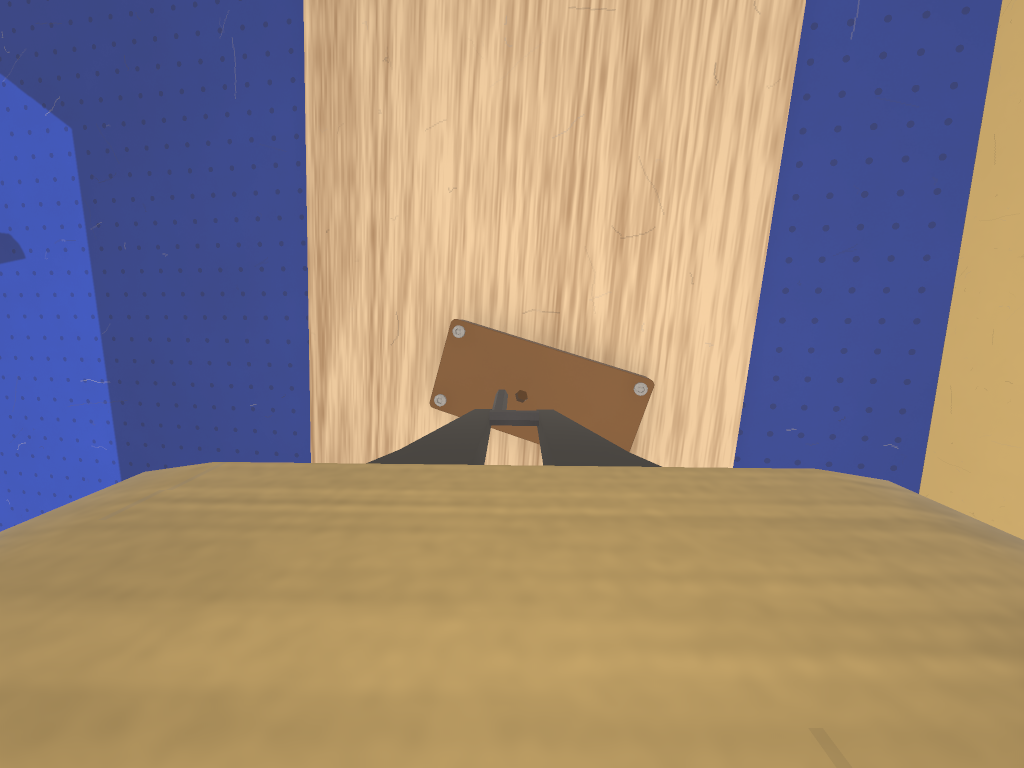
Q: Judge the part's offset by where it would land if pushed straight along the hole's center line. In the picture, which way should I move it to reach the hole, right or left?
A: right
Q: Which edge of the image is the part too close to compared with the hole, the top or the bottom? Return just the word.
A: top
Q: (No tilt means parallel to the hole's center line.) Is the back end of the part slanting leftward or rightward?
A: It slants rightward.
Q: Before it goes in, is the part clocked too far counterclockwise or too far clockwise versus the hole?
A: counterclockwise
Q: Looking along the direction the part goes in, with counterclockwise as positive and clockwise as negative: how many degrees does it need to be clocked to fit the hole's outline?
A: -16°
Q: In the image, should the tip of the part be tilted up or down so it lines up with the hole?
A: down
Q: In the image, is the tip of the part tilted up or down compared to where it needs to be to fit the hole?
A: up
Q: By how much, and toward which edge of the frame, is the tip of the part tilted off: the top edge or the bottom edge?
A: 2° toward the top edge
